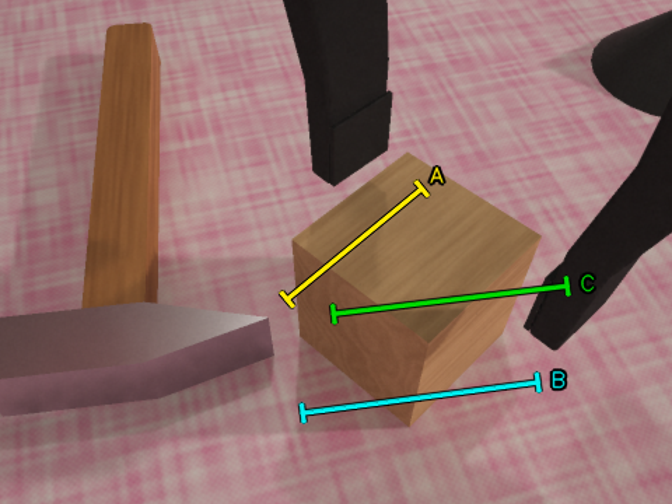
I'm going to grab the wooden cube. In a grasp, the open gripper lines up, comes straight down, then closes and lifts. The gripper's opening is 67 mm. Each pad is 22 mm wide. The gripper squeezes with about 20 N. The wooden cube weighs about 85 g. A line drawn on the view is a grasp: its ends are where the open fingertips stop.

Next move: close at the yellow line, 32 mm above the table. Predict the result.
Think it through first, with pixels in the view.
Open fingertips: [287, 299] and [421, 188]
Way in: clear.
The fingers overlap it by 20 mm from their tips.
Width at the pads: 51 mm
Once gripped, the pads press on it head-on.
Weight: about 85 g
Center of mass: [408, 291], 22 mm horizontally from the middle of where it's gripped
The pads can hold that.
Answer: It's held firmly, and lifts cleanly.
